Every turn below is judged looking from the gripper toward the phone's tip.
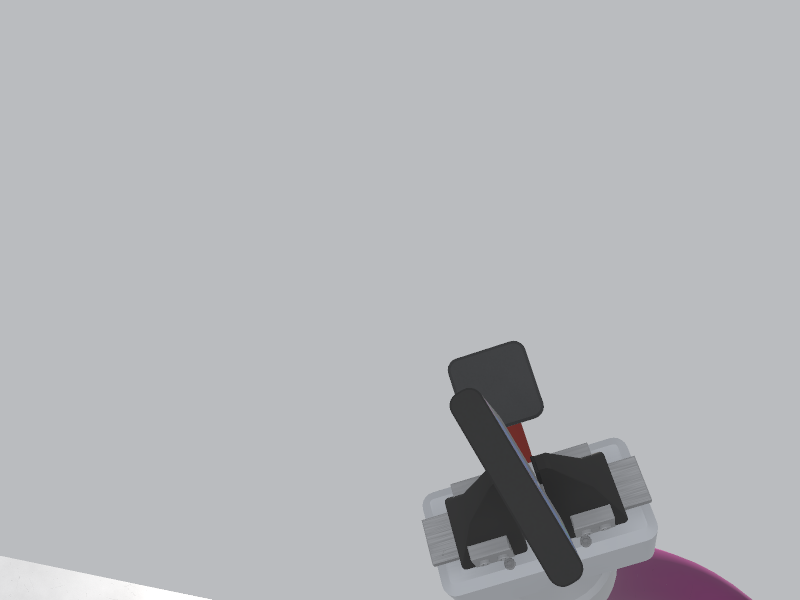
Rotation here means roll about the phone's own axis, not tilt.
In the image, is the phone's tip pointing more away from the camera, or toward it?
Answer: toward

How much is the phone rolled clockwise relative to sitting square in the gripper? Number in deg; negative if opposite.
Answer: 13

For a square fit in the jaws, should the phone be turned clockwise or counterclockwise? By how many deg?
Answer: counterclockwise, 13°
